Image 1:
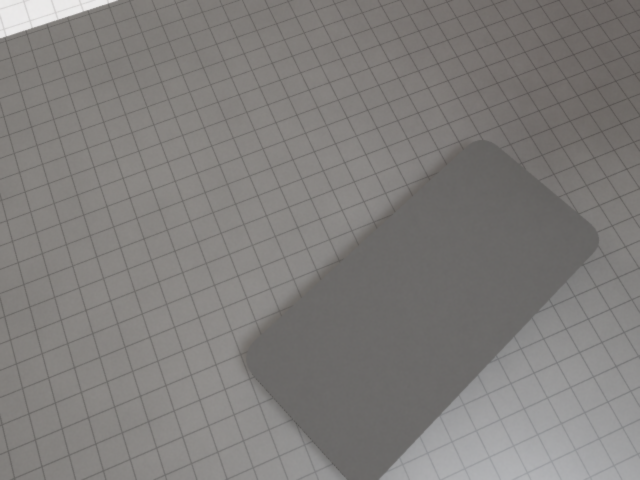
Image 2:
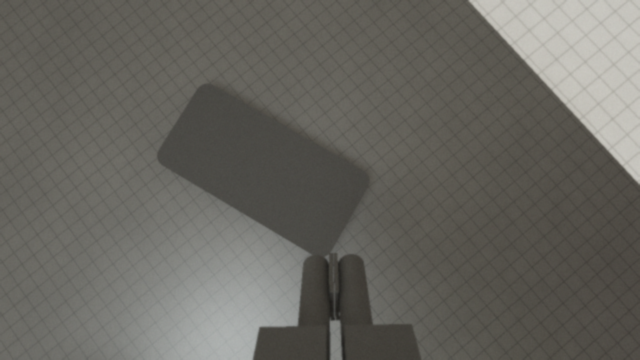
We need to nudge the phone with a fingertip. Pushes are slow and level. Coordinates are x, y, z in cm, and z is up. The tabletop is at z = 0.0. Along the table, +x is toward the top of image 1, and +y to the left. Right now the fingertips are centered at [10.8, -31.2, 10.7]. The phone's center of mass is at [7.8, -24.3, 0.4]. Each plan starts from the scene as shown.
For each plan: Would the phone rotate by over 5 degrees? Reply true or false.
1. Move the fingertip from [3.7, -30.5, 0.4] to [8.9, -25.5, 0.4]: true
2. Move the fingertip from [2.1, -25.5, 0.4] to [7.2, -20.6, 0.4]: true
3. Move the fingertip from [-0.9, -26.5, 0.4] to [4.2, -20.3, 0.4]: true
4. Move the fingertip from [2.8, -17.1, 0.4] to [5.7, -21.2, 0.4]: false
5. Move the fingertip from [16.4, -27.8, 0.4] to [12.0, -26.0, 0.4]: false
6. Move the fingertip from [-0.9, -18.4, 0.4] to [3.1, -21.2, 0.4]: false
